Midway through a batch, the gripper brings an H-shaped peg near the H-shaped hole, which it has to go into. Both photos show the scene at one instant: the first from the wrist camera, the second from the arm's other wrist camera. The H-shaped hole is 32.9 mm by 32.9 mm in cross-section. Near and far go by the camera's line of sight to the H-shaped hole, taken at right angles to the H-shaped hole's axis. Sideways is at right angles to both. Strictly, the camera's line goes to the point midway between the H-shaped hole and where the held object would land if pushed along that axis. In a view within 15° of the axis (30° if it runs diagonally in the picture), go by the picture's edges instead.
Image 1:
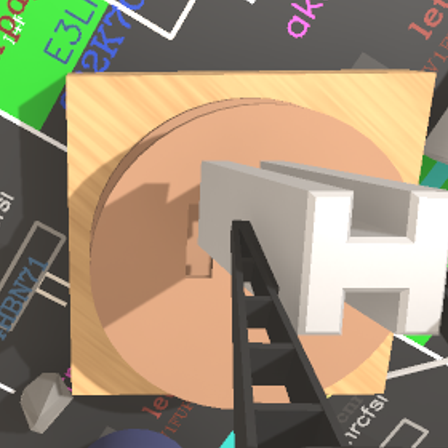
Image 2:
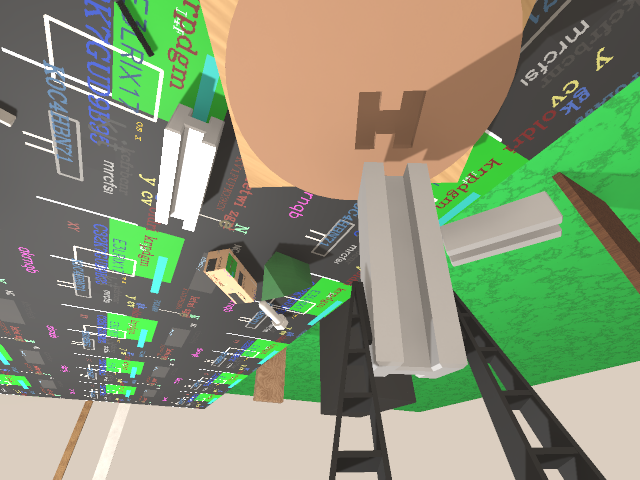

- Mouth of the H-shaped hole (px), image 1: (226, 241)
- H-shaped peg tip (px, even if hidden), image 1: (240, 202)
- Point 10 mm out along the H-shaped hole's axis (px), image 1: (232, 249)
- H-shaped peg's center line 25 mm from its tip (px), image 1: (263, 213)
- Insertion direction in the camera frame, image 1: [0.01, -0.30, 0.95]
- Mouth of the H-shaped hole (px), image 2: (387, 122)
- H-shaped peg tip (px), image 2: (389, 181)
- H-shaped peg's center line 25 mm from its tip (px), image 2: (393, 219)
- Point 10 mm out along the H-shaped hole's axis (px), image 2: (390, 132)
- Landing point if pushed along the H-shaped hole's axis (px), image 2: (383, 158)
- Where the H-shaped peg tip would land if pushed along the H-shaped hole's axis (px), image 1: (227, 188)
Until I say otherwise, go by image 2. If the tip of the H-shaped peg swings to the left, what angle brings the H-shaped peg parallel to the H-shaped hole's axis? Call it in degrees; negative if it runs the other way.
5
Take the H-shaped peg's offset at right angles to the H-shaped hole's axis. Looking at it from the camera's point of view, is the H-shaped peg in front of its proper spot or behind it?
behind
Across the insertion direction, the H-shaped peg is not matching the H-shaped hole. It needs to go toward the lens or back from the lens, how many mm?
Toward the lens, 21.7 mm.
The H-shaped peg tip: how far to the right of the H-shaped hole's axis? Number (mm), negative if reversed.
-7.0
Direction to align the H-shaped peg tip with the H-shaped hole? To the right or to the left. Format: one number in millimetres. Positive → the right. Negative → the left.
7.0
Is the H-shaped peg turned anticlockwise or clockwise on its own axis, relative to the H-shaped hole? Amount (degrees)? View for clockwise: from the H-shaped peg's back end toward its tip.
Clockwise, 1°
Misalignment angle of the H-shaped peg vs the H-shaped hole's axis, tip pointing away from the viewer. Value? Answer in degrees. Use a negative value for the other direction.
-6
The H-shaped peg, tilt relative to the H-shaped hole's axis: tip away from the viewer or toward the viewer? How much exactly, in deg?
Toward, 6°
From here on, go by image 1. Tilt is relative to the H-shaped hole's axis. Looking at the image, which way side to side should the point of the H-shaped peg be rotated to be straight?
Right
